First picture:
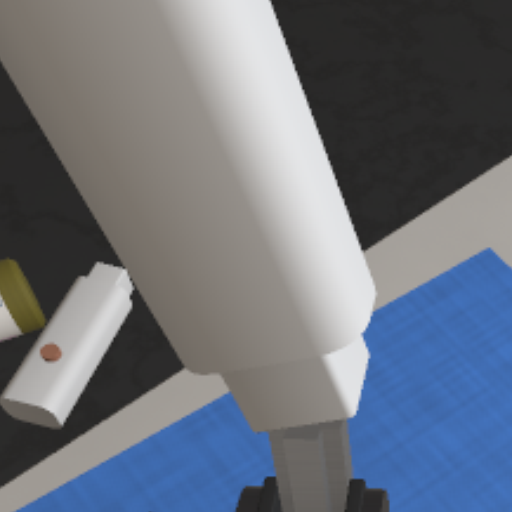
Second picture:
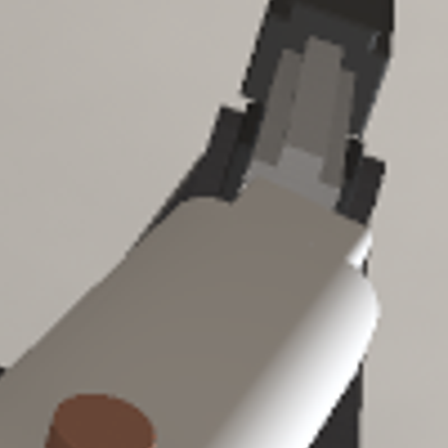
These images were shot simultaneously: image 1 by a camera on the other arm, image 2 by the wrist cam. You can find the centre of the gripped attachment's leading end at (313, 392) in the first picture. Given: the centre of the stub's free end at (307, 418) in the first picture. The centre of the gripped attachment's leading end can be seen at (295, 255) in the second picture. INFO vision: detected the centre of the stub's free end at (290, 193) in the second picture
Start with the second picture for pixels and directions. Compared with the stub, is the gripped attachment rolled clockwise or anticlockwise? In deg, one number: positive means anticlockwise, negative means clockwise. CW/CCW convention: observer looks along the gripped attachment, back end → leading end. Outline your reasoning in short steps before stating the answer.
Across its leading end, its midline runs from (237, 227) to (354, 284)
Matched to the stub, that would run from (237, 229) to (354, 282)
So it's rolled about 2° clockwise
So: -2

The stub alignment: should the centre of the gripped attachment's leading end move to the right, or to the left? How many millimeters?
1.9 mm left

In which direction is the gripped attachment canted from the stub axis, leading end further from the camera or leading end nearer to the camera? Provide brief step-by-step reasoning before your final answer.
Leading end at (295, 255)
30 mm back along its center line: (194, 380)
If it were straight, that would be at (274, 378)
The difference has a component of 22.0 px further from the camera
At about 9.17 px/mm, that's 22.0 / 9.17 = 2.4 mm
Its back end leans asin(2.4 / 30) = 5° that way, so its leading end points nearer to the camera
So: nearer

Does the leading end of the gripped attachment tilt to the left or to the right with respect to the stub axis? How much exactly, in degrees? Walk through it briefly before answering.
Leading end at (295, 255)
30 mm back along its center line: (194, 380)
If it were straight, that would be at (274, 378)
The difference has a component of 77.8 px to the left
At about 10.49 px/mm, that's 77.8 / 10.49 = 7.4 mm
Its back end leans asin(7.4 / 30) = 14° that way, so its leading end points to the right
So: 14° right

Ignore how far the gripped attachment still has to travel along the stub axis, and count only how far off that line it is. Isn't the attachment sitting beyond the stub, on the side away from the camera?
Yes

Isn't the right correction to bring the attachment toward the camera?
Yes
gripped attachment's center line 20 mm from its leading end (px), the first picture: (252, 265)
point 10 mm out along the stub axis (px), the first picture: (298, 359)
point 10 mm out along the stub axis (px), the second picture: (284, 225)
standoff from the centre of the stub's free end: 7.2 mm
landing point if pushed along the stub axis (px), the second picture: (300, 231)
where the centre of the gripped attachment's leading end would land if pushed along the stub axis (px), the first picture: (319, 434)
